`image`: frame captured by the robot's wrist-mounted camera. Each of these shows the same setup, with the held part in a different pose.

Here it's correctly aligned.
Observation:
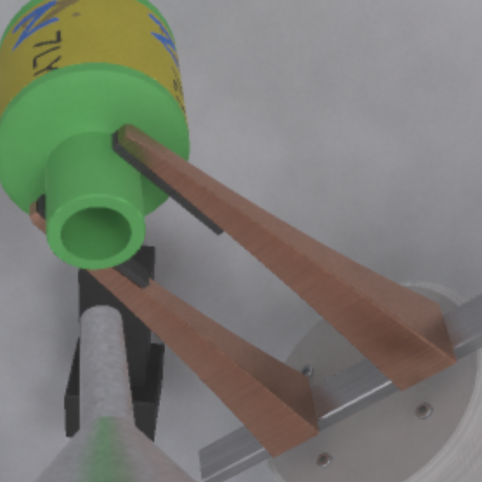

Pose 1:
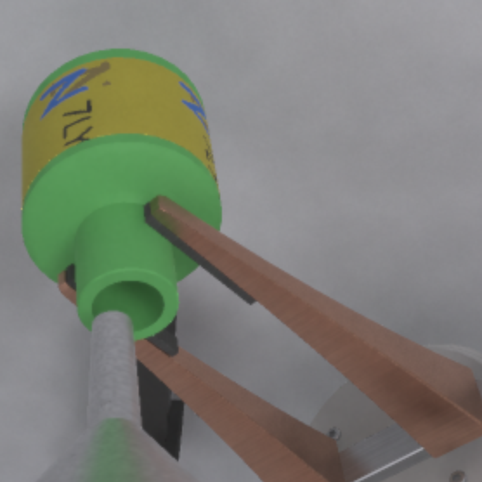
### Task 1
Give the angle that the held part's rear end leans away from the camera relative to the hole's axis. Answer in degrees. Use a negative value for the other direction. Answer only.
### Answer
0
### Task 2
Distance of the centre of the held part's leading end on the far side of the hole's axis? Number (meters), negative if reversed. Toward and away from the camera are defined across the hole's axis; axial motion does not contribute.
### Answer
-0.0037

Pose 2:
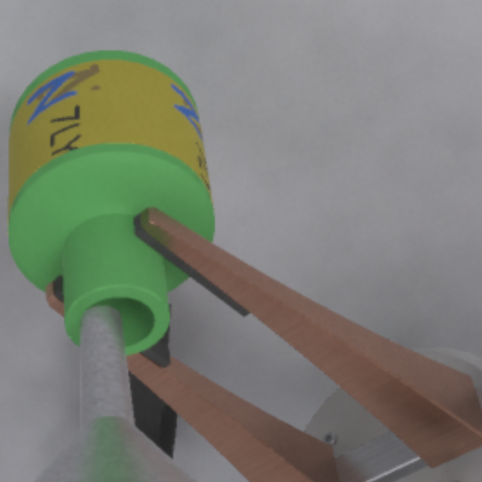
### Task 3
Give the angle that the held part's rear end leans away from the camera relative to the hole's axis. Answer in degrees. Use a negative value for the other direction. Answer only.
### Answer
0
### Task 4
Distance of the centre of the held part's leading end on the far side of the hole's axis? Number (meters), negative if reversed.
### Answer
-0.0026

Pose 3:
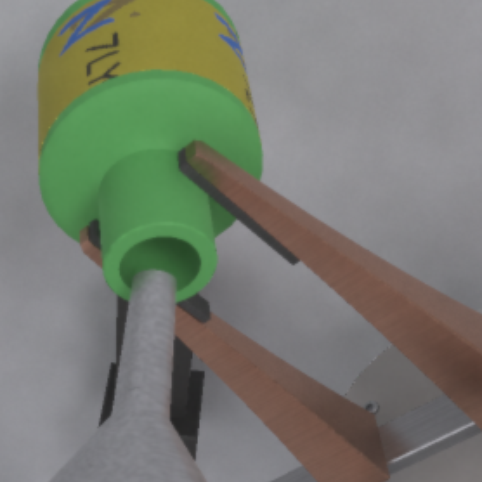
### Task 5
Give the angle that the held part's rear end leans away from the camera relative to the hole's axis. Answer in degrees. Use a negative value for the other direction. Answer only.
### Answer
14
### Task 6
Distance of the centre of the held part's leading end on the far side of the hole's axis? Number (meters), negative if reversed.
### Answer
0.0023

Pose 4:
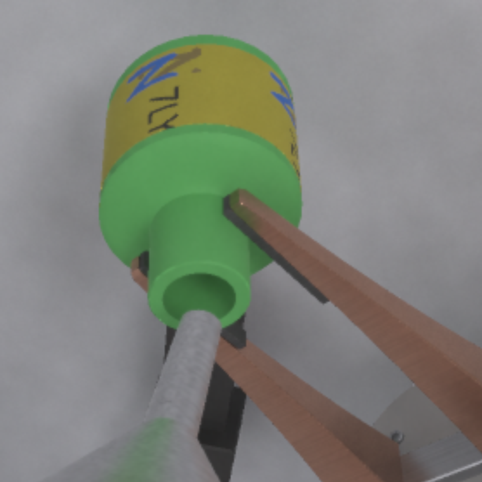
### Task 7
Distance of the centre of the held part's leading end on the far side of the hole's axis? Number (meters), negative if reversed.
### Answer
-0.0053

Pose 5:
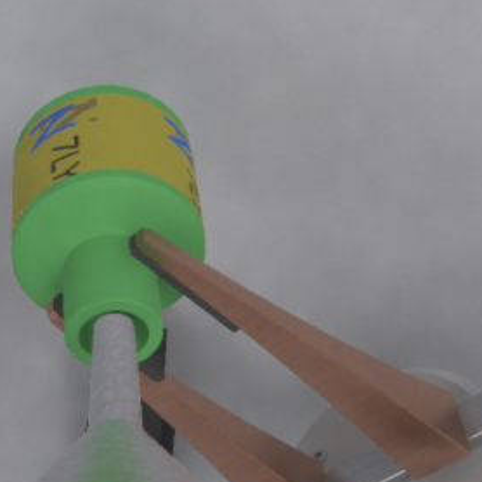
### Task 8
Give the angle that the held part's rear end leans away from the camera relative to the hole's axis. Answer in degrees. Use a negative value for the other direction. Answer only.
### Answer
-1
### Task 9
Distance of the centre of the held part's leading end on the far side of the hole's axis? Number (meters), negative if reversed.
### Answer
-0.0115

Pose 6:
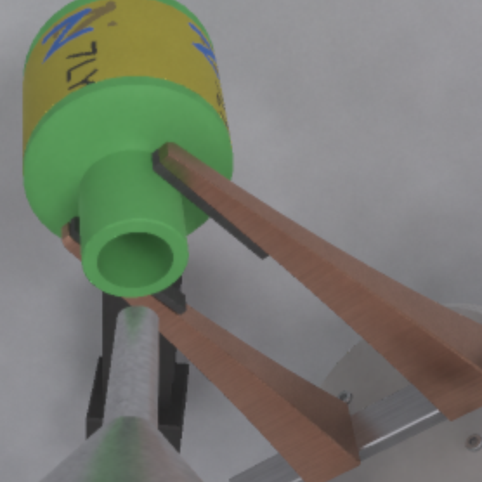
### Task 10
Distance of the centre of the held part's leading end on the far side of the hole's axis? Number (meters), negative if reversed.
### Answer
0.0079

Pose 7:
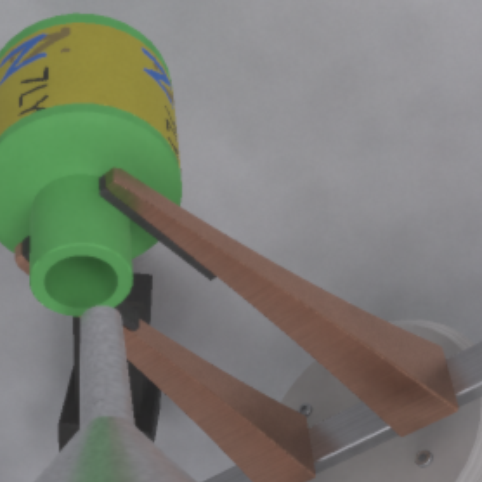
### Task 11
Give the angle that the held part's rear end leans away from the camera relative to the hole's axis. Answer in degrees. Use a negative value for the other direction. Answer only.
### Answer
-1
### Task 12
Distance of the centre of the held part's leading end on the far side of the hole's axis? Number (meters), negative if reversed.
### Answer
0.0006
